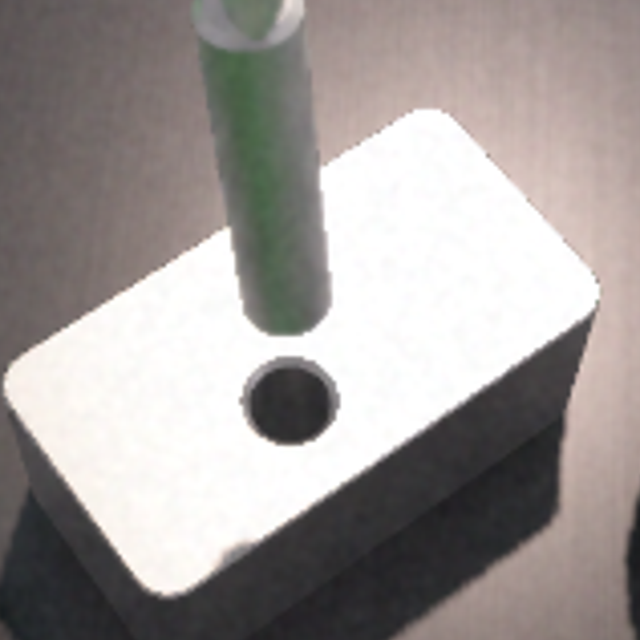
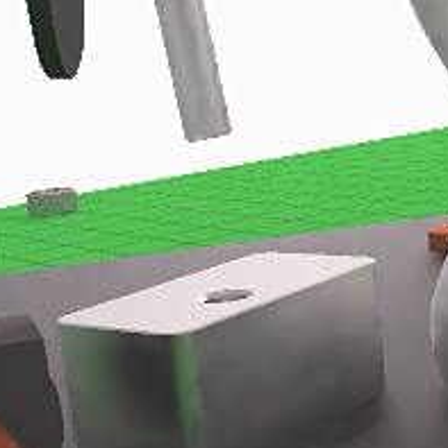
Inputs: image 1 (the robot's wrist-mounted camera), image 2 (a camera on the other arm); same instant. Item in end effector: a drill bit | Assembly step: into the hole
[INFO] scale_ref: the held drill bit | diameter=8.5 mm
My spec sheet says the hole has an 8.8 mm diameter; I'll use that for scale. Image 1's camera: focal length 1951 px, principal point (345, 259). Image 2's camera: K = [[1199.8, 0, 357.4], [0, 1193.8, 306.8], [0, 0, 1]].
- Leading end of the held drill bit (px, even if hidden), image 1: (287, 305)
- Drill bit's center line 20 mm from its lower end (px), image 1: (269, 170)
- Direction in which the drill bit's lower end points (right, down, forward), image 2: [0.20, 0.97, 0.14]
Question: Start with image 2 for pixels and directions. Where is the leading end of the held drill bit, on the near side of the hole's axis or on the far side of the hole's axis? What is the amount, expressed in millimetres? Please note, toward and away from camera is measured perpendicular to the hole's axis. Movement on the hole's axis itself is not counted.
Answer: Near side, 4 mm
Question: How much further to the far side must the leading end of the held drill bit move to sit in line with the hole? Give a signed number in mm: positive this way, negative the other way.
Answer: 4
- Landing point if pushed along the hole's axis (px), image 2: (228, 299)
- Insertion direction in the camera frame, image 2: [0.09, 0.97, 0.24]
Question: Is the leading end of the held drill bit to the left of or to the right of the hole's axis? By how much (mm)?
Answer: Right, 1 mm
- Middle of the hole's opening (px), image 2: (225, 296)
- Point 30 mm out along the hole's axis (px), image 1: (290, 266)
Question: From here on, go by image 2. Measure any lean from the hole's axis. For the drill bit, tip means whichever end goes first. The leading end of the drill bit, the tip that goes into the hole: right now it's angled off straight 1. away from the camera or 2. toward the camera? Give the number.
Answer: 2
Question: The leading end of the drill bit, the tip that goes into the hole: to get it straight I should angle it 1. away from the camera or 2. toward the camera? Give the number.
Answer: 1
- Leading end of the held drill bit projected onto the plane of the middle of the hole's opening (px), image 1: (288, 432)
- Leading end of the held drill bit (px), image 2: (209, 139)
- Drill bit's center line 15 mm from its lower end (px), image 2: (190, 54)
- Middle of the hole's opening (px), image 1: (290, 400)
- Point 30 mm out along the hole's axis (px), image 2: (205, 133)
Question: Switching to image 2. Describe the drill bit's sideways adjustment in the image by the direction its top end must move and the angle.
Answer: Right, 6°
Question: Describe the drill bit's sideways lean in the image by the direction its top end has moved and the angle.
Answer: Left, 6°
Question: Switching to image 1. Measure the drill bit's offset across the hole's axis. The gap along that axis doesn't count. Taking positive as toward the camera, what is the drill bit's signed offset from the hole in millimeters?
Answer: +4 mm
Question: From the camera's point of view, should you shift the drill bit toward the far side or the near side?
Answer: The far side
